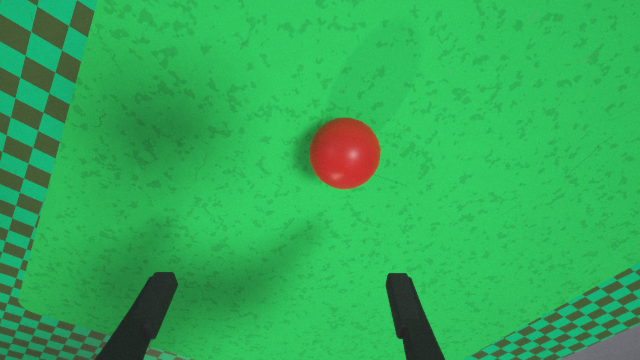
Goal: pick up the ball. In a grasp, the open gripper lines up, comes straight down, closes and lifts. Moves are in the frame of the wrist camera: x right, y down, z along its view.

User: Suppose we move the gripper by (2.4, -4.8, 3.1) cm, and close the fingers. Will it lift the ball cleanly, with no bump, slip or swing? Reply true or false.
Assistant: true
